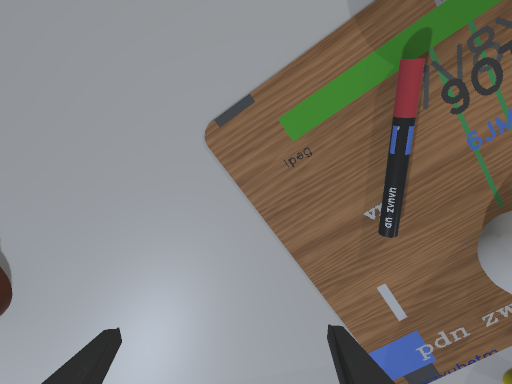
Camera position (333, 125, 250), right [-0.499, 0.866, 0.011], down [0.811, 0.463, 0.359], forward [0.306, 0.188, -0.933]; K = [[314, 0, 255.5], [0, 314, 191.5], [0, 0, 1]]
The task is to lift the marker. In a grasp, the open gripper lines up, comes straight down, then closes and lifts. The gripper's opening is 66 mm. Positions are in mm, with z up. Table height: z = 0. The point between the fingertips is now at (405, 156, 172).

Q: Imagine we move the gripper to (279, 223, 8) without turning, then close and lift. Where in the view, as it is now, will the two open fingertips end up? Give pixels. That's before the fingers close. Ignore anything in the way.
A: (361, 74) and (452, 73)

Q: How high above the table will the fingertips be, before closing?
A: 8 mm

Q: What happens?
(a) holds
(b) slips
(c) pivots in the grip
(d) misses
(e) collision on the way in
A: a

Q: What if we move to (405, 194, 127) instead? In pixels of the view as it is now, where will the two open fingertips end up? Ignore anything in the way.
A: (232, 290) and (371, 288)

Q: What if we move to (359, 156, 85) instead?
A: (216, 148) and (340, 147)

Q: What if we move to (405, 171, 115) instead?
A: (194, 256) and (326, 254)
